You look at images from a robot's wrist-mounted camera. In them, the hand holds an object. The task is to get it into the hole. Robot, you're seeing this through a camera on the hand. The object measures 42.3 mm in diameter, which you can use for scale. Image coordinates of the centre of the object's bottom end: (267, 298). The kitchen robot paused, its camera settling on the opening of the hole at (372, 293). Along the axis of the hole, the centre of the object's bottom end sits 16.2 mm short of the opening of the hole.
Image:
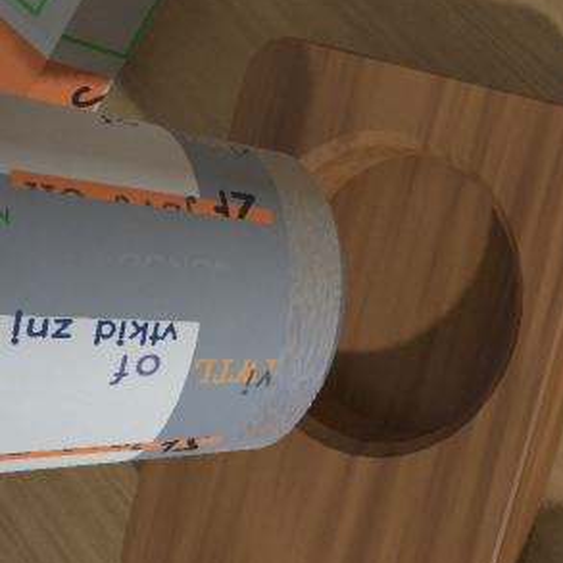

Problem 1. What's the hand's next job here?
Tilt the object's tail end 4° down in the image and 21° towards the camera, pivoting on its leading end. Shift the object 6.7 mm towards the camera. Then slide it straight in.
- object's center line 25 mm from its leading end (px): (69, 286)
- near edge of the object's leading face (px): (345, 294)
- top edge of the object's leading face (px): (276, 169)
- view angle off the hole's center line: 34°
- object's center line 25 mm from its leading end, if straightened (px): (114, 301)
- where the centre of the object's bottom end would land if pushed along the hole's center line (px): (336, 298)
